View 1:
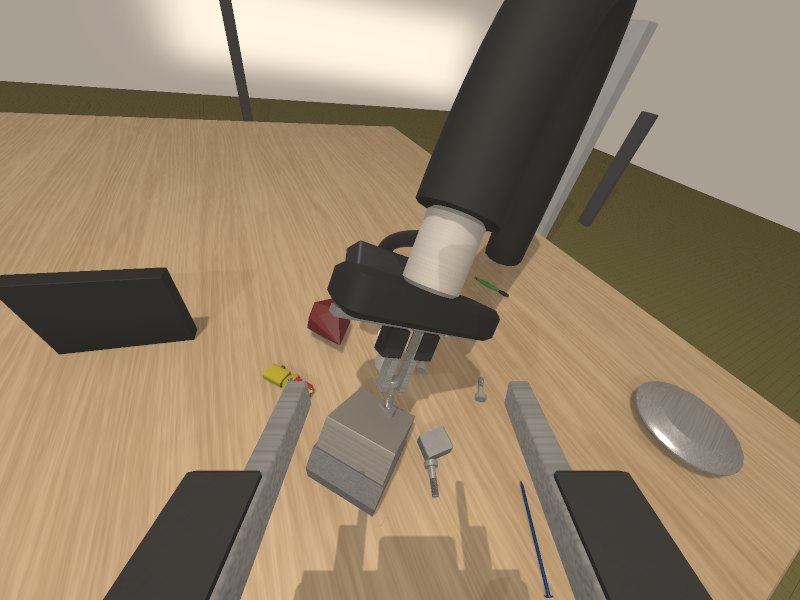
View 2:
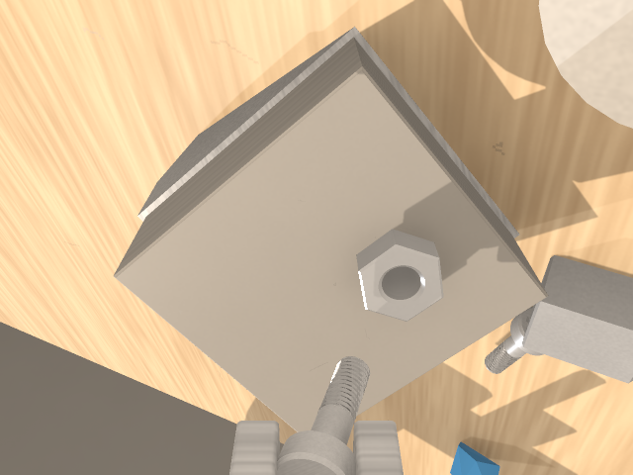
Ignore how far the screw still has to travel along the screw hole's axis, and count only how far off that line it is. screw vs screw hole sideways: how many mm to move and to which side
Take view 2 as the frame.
10.4 mm, right
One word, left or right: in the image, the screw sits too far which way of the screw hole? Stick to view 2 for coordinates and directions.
left
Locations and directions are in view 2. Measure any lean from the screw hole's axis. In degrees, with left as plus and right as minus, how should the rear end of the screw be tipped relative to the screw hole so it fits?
-16°
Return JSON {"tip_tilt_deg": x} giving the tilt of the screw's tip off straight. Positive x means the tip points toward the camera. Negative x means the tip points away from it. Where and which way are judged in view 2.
{"tip_tilt_deg": -3}
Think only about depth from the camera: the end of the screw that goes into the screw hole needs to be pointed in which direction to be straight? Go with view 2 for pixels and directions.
Toward the camera
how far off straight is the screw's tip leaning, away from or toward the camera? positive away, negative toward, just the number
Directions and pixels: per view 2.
+3°
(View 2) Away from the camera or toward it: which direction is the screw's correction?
Toward the camera.
